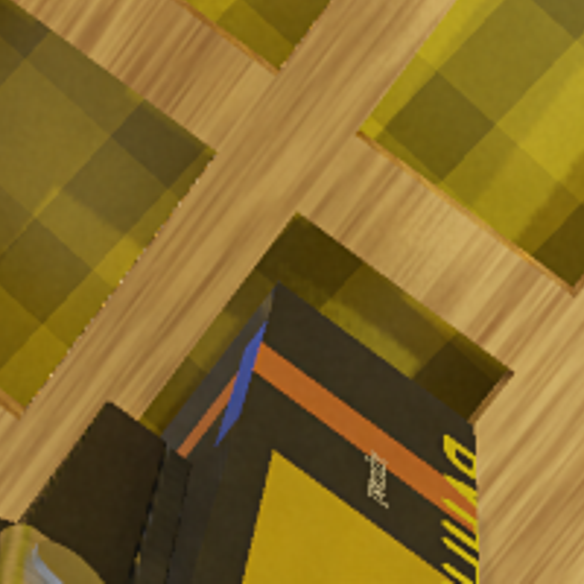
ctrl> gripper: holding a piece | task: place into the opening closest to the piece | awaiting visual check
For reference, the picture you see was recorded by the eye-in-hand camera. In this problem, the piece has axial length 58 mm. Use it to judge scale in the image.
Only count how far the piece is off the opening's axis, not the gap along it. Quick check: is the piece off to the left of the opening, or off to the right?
It's off to the left.
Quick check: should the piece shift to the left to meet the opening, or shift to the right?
It should shift to the right.
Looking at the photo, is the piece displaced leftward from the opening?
Yes
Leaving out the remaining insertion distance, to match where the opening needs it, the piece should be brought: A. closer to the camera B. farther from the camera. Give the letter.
A
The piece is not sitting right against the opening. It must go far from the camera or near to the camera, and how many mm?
Near to the camera, by 1.2 mm.
